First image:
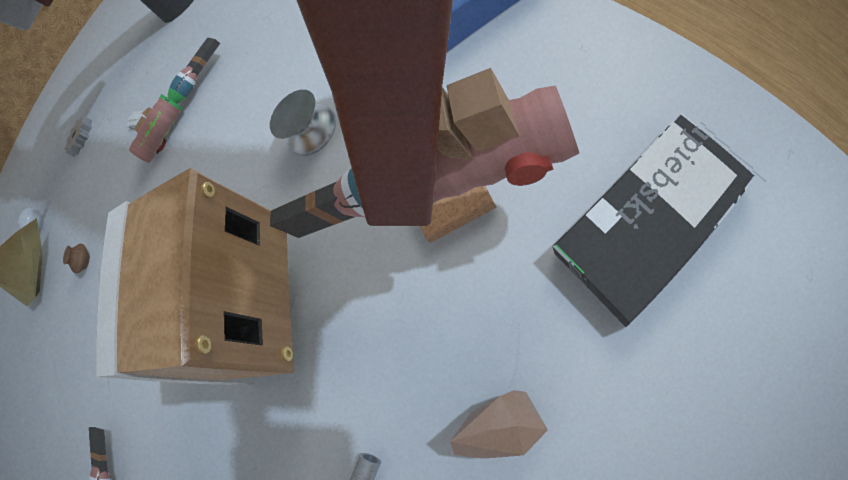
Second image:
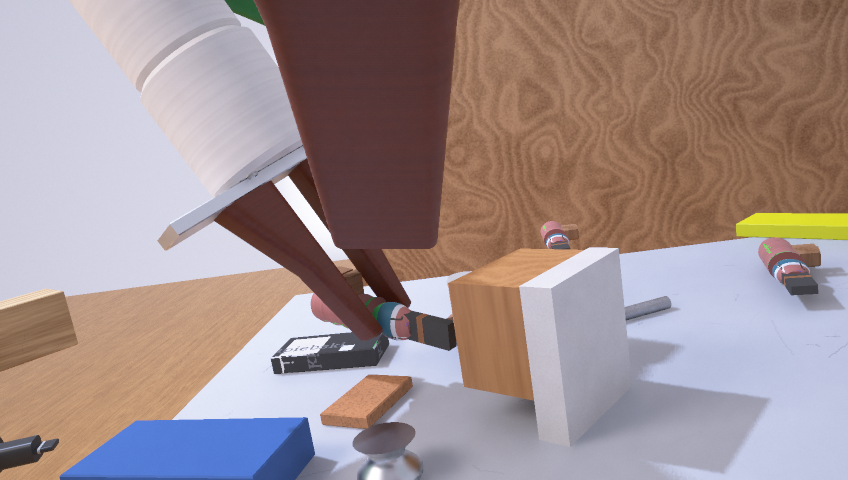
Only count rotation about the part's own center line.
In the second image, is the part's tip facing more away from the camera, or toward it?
toward

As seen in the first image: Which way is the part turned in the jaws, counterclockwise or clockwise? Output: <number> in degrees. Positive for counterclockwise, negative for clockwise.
14.4

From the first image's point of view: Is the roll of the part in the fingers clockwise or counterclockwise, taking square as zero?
counterclockwise

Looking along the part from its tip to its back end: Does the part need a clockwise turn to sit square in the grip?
no

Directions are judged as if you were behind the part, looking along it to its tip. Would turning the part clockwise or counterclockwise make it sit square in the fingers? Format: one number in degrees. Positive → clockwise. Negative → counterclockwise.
14.4

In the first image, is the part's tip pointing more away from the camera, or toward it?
away
